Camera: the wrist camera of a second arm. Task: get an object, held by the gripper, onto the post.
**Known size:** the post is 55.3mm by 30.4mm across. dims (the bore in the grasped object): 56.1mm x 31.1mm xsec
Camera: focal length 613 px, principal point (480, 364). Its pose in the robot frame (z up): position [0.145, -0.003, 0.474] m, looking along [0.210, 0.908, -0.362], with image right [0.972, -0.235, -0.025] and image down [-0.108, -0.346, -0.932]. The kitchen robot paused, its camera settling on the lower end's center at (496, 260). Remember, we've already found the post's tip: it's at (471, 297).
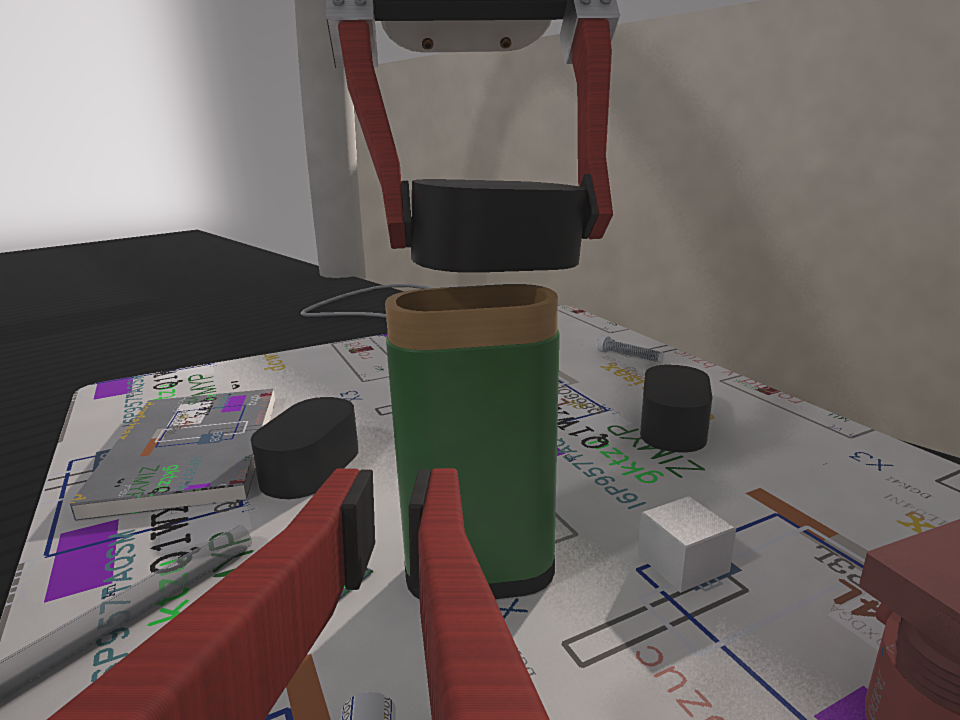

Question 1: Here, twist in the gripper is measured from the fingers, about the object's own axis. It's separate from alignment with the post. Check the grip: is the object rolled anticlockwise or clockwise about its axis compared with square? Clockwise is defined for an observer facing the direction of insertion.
anticlockwise
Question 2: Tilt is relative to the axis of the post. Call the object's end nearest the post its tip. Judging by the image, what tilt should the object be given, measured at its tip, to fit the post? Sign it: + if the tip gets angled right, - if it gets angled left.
4°
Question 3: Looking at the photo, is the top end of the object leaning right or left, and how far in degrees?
Right, 4°
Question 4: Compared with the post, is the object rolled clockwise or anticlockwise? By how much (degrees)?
anticlockwise, 15°
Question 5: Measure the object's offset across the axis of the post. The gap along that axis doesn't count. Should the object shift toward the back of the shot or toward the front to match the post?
Toward the front
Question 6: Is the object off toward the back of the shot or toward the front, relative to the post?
Toward the back
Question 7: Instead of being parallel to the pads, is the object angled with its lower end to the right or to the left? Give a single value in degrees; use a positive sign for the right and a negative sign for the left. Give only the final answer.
-4
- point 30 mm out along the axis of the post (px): (468, 201)
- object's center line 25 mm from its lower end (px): (500, 187)
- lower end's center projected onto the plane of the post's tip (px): (496, 280)
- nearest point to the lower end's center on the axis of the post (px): (471, 275)
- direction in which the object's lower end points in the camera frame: [-0.05, 0.94, 0.35]
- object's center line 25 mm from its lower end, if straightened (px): (495, 187)
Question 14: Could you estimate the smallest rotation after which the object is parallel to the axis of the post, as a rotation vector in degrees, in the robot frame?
[0, -4, 0]
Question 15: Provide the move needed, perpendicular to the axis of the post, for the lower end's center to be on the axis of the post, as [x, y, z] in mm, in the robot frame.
[-13.5, -19.2, 0.0]
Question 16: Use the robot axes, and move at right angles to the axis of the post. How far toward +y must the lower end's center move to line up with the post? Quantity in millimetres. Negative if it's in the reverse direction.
-19.2
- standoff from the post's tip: 7.1 mm
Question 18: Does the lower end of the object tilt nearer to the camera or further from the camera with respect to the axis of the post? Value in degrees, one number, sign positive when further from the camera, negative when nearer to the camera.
-1
